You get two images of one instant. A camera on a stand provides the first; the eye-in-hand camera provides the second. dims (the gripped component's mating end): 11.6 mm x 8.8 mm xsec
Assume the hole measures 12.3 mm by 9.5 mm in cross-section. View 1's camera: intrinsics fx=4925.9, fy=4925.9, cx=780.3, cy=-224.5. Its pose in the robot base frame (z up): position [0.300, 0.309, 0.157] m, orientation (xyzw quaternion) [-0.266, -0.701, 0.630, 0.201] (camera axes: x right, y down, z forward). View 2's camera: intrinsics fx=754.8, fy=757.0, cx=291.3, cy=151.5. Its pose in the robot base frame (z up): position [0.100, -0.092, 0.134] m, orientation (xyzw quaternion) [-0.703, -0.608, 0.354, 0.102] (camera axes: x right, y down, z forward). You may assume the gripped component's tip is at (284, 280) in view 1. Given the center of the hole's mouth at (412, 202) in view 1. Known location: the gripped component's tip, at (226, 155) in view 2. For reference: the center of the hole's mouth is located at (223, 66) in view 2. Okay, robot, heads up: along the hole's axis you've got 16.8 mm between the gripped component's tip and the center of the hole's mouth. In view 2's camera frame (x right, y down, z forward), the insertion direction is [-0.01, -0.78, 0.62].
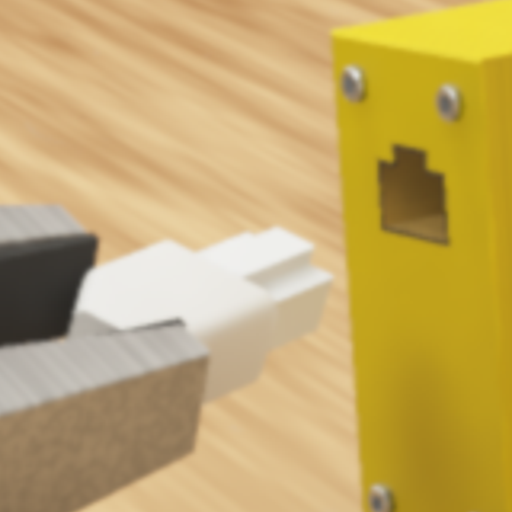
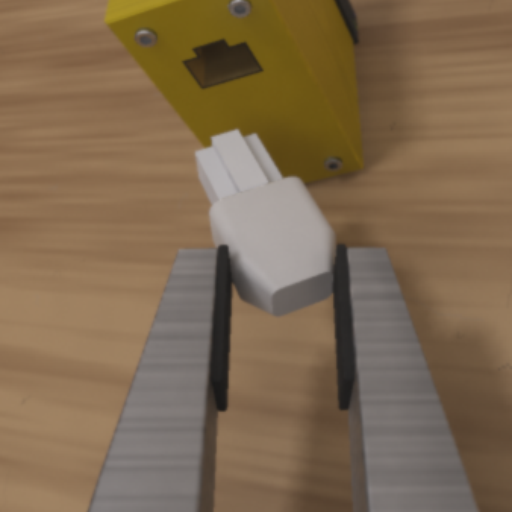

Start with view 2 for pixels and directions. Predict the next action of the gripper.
Tilt the gripped component's tail end 21.5 deg to the left and 12.3 deg away from the viewer, pivoting on its tip. Twist it 22.4 deg anticlockwise, as seen from its tail end. Move the gripped component 1.7 mm to the left and 5.9 mm toward the viewer. Then guide it straight in.
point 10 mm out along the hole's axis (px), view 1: (338, 217)
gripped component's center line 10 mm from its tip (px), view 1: (234, 301)
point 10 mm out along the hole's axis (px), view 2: (220, 105)
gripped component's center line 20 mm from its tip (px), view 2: (267, 229)
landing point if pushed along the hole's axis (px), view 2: (230, 88)
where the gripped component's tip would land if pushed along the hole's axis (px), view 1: (409, 253)
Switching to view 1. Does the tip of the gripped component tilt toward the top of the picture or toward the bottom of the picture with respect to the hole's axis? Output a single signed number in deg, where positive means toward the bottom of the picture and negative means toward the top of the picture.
-5.9
